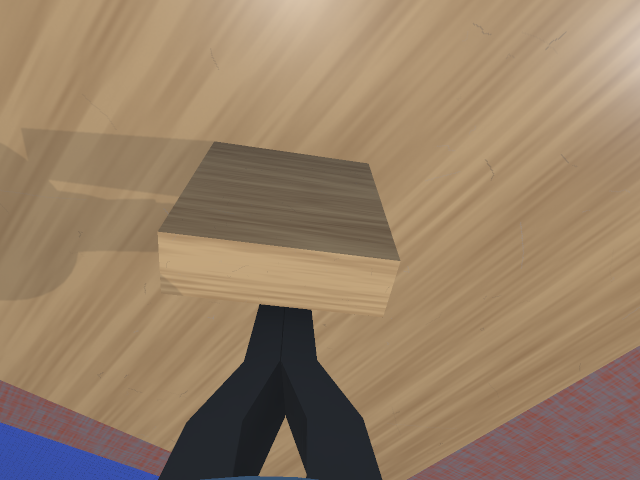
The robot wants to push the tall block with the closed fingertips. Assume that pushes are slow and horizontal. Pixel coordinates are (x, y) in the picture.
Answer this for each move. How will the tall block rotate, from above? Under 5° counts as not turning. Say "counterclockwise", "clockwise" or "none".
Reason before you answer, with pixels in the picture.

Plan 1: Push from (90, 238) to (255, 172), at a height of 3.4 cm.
Center of mass: (285, 215)
Looking along the push, its line passes 1.7 cm left of the center of mass.
Pushing on the left turns it clockwise.
Answer: clockwise
